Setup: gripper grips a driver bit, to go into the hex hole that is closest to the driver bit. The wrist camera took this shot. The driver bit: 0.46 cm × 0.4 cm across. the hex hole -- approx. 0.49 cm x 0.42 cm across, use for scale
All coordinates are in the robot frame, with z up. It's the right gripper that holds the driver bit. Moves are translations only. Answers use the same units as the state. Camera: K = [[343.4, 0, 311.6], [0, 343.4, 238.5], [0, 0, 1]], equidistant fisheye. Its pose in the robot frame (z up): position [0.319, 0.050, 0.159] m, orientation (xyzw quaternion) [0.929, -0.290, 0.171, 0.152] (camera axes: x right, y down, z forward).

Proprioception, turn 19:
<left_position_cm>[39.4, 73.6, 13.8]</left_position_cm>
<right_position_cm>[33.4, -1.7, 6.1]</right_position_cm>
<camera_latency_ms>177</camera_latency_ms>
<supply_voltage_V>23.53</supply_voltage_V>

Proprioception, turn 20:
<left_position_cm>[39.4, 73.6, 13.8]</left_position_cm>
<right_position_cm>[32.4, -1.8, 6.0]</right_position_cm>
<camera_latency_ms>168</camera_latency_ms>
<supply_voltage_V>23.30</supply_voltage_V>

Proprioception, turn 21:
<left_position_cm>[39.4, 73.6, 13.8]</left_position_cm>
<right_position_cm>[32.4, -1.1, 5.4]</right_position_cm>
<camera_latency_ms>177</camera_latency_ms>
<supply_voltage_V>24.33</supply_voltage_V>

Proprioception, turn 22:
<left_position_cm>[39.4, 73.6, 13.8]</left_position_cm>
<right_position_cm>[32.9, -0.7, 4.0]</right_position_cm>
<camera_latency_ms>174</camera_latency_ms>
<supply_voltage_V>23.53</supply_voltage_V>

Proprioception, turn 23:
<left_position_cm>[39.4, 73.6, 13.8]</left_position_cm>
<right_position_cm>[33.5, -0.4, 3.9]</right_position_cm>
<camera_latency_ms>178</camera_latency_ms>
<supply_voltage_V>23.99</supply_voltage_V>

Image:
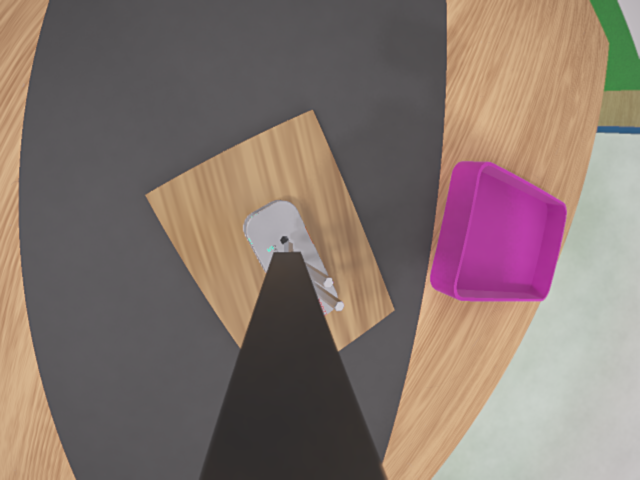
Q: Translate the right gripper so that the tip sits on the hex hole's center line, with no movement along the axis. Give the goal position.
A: [33.7, -0.4, 3.9]
